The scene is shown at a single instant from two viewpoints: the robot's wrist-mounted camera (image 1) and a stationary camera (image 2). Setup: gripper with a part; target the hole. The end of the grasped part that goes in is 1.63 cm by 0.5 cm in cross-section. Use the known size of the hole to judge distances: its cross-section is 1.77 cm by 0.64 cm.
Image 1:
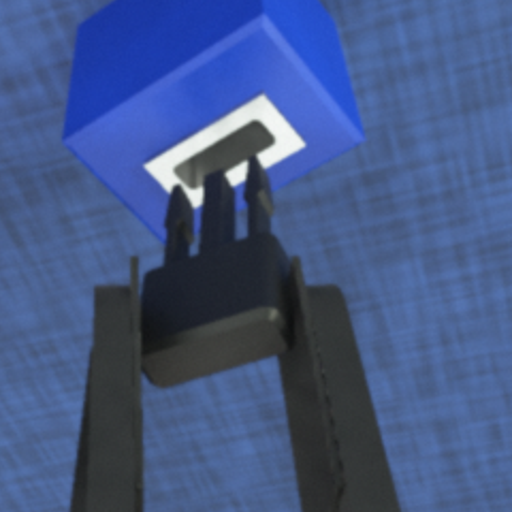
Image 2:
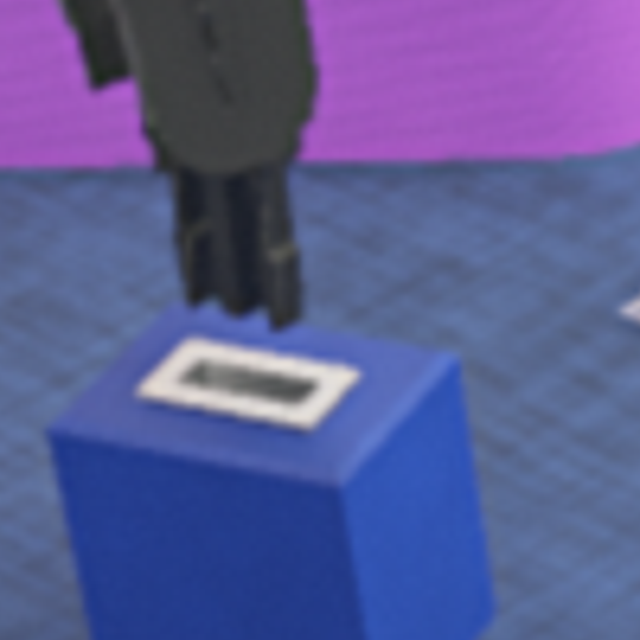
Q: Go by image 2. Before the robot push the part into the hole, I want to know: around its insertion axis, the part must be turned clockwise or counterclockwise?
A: Counterclockwise
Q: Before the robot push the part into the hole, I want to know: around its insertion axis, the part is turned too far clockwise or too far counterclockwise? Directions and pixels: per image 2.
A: Too far clockwise
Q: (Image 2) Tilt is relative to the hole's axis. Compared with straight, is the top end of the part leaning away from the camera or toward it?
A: Away
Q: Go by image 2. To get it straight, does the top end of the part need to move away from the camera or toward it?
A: Toward
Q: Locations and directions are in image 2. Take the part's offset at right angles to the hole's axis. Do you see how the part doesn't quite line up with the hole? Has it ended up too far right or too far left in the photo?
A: It's ended up too far right.
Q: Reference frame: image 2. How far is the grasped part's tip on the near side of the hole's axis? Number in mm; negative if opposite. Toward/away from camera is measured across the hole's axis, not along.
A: -1
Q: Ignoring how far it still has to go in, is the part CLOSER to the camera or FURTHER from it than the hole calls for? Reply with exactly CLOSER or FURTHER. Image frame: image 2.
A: FURTHER
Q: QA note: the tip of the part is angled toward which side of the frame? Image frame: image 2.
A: Left
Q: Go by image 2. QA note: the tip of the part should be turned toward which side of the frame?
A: Right
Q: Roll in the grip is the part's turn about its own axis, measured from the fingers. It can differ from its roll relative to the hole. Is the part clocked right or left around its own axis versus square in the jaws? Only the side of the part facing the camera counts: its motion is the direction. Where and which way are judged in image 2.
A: Right
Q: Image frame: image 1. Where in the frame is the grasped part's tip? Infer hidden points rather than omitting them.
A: x=220, y=182
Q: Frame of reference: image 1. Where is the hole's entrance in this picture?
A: x=223, y=155
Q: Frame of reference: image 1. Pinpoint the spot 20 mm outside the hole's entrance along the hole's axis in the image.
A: x=229, y=236
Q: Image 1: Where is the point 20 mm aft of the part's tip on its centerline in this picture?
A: x=216, y=262
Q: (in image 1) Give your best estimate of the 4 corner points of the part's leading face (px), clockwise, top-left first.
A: x=171, y=185, x=256, y=154, x=269, y=179, x=185, y=209
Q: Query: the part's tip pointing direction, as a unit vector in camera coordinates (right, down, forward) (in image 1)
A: [0.12, -0.53, 0.84]
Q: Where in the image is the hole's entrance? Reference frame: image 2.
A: x=248, y=382
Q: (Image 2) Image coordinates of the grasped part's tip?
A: x=245, y=312
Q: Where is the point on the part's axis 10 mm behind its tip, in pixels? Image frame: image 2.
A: x=235, y=237
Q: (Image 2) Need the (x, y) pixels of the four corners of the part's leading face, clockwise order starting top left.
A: x=184, y=307, x=212, y=291, x=306, y=318, x=278, y=334
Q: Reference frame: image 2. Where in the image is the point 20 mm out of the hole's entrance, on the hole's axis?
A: x=222, y=240
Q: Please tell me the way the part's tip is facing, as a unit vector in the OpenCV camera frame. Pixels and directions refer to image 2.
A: [0.00, 0.85, 0.53]
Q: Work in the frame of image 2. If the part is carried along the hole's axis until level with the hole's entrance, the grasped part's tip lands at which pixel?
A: x=256, y=374
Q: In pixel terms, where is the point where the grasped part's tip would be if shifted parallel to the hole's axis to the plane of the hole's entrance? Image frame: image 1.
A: x=217, y=148
